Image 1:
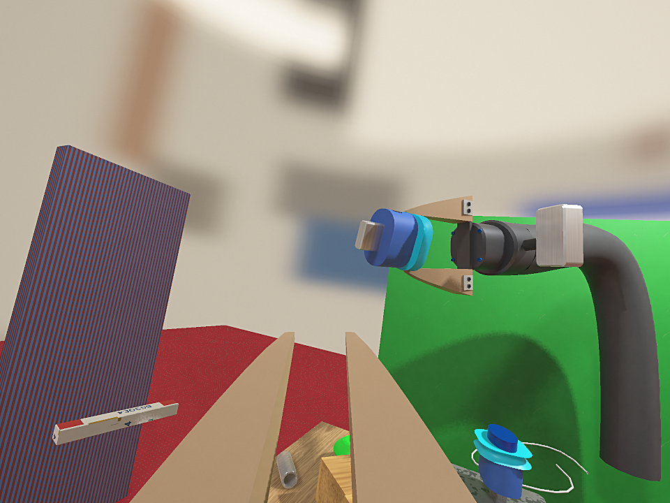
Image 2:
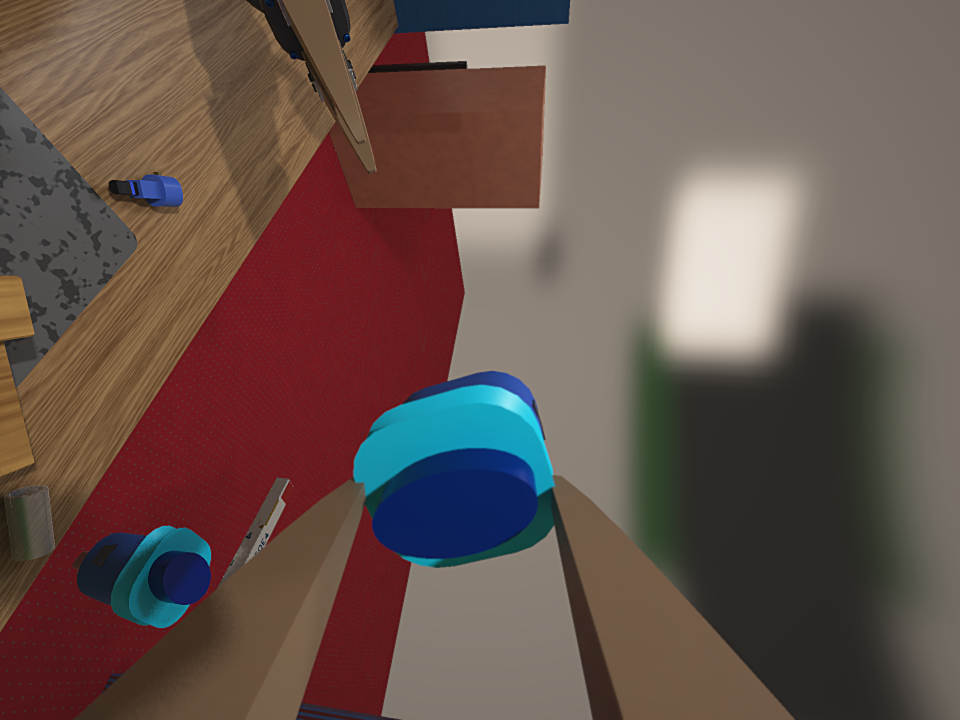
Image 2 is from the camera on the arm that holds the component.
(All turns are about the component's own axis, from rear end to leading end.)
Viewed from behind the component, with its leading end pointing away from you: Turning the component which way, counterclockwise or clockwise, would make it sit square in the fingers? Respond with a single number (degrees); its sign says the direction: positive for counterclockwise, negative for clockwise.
-18
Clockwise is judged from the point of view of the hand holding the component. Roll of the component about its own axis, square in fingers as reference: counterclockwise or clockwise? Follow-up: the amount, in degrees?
Counterclockwise, 18 degrees
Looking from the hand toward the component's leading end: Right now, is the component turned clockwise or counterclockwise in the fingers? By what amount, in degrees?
Counterclockwise, 18 degrees
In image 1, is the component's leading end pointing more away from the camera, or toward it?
Toward
